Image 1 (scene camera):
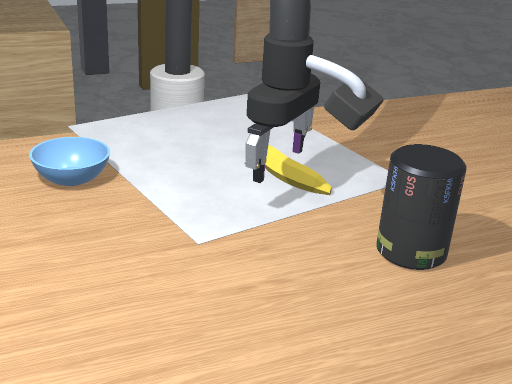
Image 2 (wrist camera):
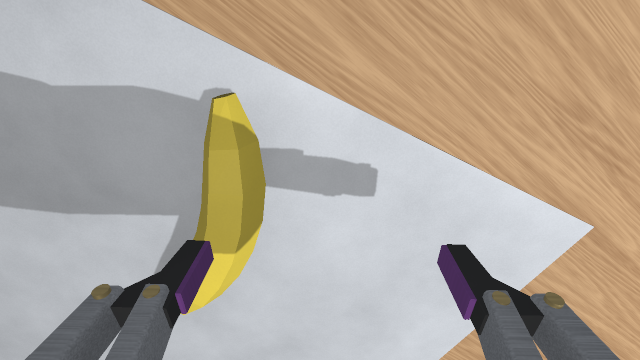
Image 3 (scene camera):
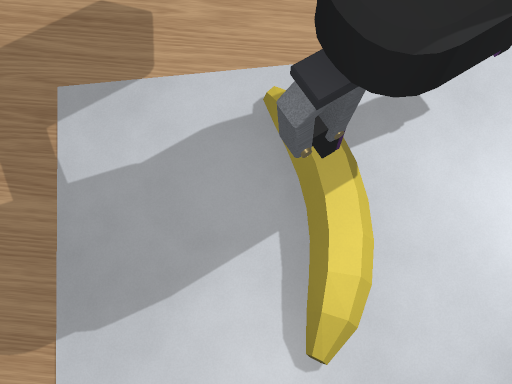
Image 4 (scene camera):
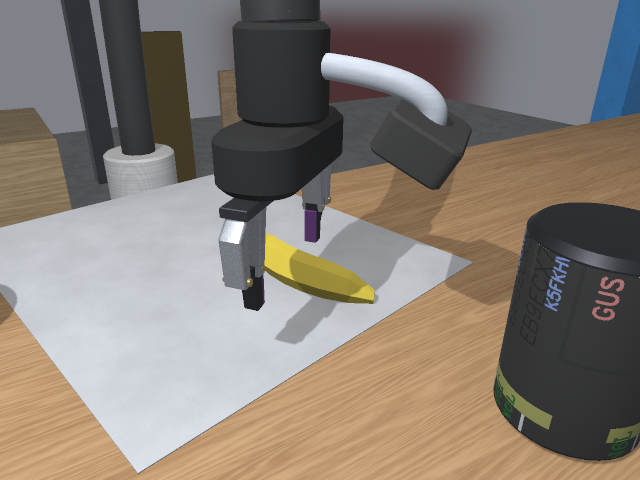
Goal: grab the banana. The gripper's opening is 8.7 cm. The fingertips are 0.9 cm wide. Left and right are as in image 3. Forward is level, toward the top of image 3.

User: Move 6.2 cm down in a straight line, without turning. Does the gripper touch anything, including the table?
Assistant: Yes
